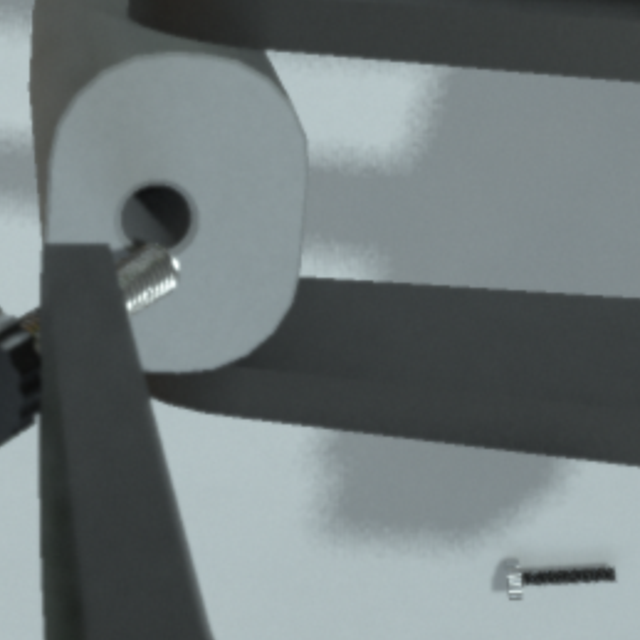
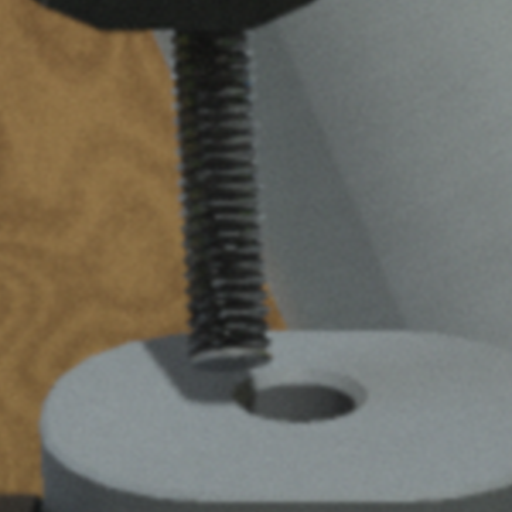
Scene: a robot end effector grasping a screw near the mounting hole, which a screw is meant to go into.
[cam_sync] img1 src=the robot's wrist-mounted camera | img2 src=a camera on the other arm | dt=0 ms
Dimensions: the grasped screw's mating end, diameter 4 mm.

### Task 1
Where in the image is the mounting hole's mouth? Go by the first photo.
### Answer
[156, 220]
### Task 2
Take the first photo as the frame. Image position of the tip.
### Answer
[158, 268]
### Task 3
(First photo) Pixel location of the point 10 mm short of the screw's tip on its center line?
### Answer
[85, 311]
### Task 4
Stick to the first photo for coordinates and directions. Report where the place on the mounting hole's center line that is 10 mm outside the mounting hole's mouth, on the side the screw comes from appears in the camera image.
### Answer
[167, 262]
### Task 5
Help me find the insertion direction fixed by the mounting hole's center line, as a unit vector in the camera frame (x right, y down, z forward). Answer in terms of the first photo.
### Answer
[-0.01, -0.30, 0.95]
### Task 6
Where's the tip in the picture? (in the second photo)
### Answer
[231, 363]
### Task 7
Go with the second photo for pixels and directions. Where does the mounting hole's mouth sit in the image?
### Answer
[299, 395]
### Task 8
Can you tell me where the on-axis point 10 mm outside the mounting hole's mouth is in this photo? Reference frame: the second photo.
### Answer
[299, 191]
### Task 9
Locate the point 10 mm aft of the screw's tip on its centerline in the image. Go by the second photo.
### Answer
[217, 153]
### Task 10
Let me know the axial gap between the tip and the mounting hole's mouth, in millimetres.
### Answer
1.7
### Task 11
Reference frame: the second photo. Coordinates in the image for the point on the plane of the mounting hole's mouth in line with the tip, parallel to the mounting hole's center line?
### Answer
[231, 396]
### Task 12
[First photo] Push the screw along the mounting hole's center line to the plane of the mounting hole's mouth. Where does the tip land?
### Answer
[156, 261]
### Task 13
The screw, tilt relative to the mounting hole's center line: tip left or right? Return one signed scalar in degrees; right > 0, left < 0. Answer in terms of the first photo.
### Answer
34
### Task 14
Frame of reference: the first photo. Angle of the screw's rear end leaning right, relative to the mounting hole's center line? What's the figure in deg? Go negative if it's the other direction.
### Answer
-34
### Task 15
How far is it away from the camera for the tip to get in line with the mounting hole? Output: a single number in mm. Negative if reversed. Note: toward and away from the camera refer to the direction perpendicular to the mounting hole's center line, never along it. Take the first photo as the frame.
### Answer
-3.1
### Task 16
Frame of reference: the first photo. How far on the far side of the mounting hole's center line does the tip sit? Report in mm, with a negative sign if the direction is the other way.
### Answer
3.1
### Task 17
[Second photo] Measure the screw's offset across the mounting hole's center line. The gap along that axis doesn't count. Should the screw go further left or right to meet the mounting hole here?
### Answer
right
